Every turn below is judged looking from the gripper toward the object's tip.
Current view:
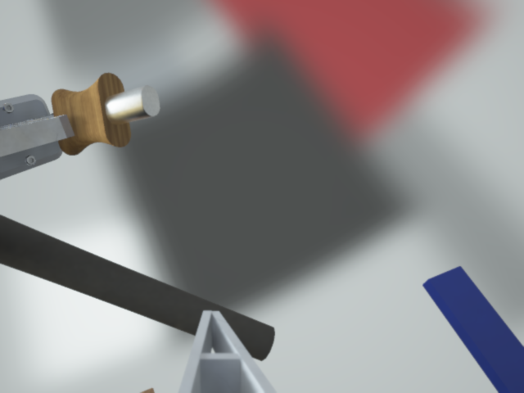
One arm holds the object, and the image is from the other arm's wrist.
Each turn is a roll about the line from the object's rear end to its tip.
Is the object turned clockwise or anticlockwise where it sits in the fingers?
anticlockwise

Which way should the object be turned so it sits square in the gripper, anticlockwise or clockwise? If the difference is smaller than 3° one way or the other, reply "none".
clockwise

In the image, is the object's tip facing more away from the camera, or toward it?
toward
